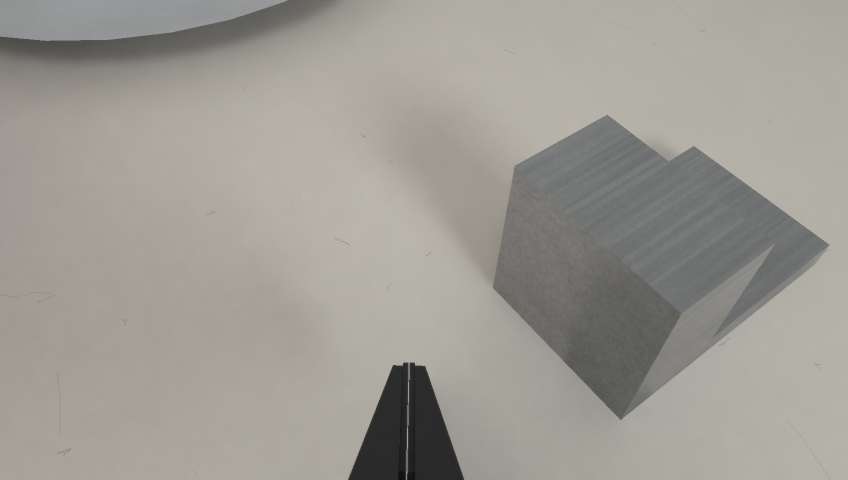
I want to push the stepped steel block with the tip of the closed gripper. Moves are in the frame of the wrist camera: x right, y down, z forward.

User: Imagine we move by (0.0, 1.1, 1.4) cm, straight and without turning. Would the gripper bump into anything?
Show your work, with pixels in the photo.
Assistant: Path of the gripper's tip: (408, 396) to (407, 432)
Height above the table: 3.0 cm to 1.2 cm
Nothing is in the way.
Answer: No.
